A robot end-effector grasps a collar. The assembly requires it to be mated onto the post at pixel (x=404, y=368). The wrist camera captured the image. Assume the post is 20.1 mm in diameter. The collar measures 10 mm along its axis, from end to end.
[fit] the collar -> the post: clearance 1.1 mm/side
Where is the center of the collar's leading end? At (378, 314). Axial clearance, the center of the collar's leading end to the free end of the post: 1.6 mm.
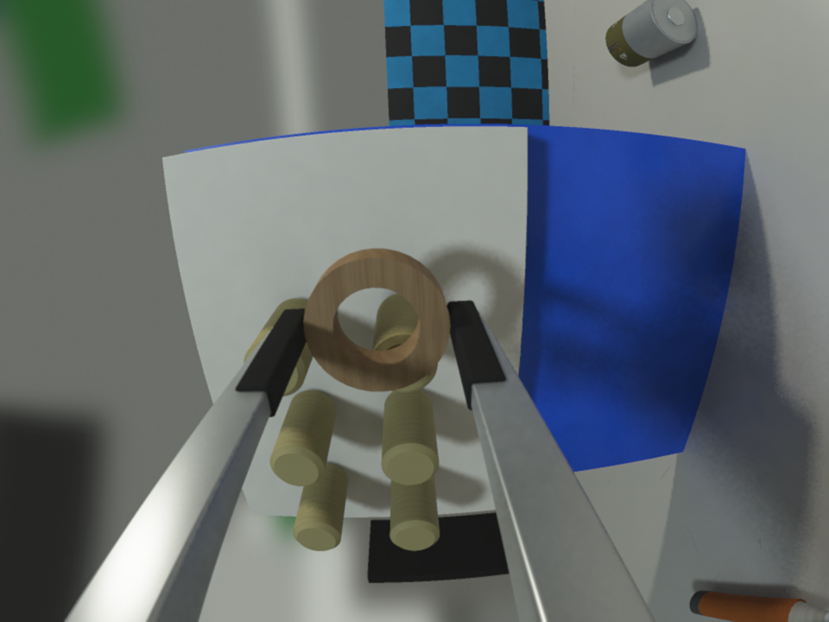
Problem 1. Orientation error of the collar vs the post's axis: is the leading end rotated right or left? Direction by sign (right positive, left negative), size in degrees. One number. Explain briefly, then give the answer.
Leading end at (378, 314)
10 mm back along its center line: (376, 329)
If it were straight, that would be at (376, 329)
The difference has a component of 0.0 px right
At about 3.94 px/mm, that's 0.0 / 3.94 = 0.0 mm
Its tail end leans asin(0.0 / 10) = 0° that way
Answer: 0
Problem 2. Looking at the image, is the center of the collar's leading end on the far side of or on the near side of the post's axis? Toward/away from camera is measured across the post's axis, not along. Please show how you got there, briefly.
Leading end at (378, 314), post at (404, 368)
Gap along the axis ≈ 1.6 mm
Pushed straight on, it lands at (378, 312)
Its miss has a component of 54.7 px to the near side
Scale that way ≈ 3.14 px/mm
Offset = 54.7 / 3.14 = 17.4 mm
Answer: Near side
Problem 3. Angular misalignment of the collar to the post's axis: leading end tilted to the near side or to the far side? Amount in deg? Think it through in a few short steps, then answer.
If it were straight, the collar would be seen about 23° from end-on
It's seen about 23° from end-on
Its tail end leans 23 - 23 = 0°
Answer: 0°
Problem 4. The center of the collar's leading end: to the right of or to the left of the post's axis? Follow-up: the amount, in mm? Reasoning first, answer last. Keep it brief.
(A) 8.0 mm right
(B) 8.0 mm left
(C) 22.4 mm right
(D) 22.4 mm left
Leading end at (378, 314), post at (404, 368)
Gap along the axis ≈ 1.6 mm
Pushed straight on, it lands at (378, 312)
Its miss has a component of 28.1 px left
Scale that way ≈ 3.5 px/mm
Offset = 28.1 / 3.5 = 8.0 mm
Answer: B
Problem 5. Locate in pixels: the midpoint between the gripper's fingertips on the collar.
(377, 317)
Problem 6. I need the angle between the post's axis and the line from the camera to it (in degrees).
30
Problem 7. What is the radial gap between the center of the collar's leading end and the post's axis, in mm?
19.2
